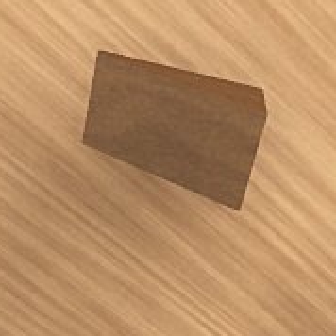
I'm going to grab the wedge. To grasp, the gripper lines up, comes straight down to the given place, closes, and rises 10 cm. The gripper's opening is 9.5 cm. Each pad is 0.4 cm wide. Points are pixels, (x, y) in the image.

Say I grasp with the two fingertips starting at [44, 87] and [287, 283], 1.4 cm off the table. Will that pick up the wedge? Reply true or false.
false
